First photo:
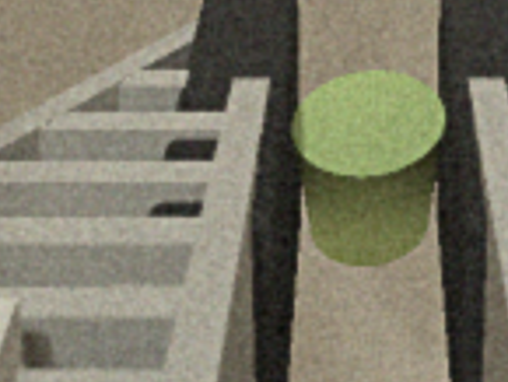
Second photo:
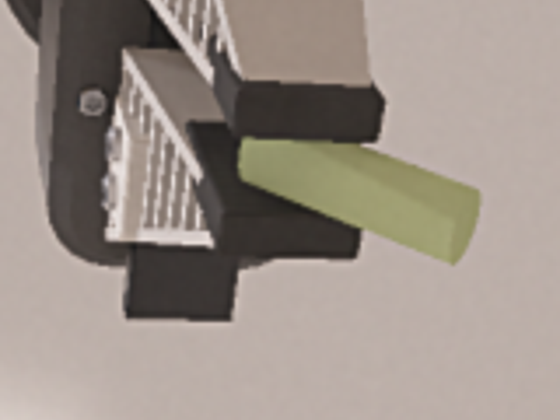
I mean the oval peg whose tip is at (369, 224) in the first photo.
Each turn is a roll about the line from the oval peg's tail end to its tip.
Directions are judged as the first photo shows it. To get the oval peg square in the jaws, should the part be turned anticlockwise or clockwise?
Clockwise
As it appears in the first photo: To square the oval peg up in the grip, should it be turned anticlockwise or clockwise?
Clockwise
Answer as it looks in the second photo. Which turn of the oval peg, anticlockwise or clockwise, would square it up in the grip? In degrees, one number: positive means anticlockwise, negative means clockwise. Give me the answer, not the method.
8.5
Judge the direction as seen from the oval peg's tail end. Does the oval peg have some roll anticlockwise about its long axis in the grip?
Yes
